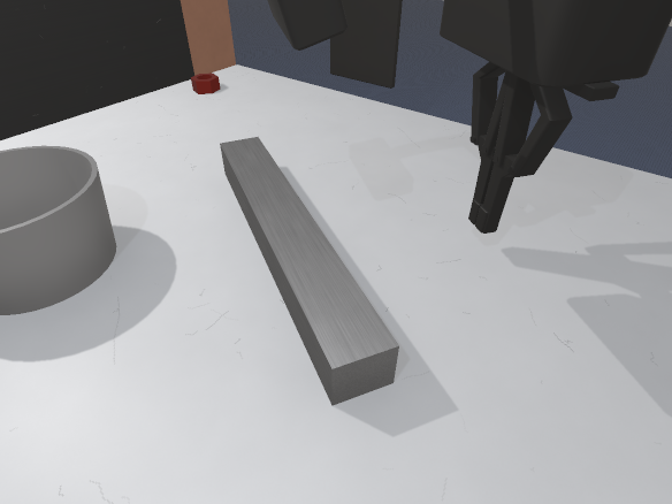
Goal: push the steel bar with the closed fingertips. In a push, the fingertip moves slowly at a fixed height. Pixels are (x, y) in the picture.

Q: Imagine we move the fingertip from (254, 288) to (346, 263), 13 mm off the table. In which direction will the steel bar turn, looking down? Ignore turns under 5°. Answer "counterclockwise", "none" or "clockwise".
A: counterclockwise
